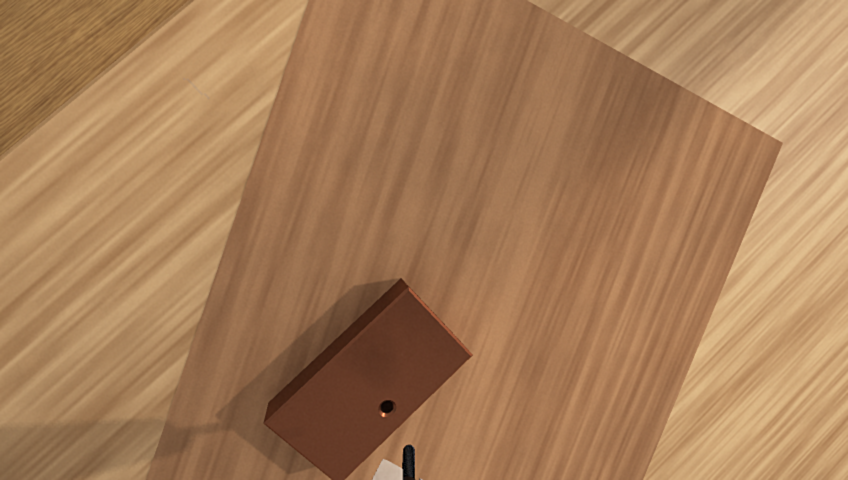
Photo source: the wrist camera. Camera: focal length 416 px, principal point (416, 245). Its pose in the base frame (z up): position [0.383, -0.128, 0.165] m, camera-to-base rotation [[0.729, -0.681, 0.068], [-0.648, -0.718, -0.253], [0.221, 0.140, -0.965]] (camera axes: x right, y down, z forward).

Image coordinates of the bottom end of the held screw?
(409, 450)

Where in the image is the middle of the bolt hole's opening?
(387, 408)

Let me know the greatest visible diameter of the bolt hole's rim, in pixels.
14 px

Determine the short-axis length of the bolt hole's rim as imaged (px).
12 px

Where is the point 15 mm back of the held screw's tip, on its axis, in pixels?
(408, 476)

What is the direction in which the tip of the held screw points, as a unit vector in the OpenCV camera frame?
[0.00, -0.01, 1.00]

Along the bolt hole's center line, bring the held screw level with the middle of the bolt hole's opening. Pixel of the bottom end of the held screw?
(394, 407)

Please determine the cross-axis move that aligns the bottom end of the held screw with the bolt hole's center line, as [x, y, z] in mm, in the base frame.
[-2.3, 1.8, 0.0]

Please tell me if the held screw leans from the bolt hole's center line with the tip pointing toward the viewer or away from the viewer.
away

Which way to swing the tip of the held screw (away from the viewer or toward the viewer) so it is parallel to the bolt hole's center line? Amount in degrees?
toward, 11°

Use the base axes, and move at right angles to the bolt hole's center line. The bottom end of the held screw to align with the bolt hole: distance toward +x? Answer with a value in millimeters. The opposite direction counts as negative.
-2

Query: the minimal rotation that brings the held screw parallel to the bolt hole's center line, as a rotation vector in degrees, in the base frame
[14, 4, 0]

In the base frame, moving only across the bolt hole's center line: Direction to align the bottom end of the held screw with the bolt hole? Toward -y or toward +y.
+y

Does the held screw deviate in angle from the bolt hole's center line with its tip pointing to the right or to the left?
right

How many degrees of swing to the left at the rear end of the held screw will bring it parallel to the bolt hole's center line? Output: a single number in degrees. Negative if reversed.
-10
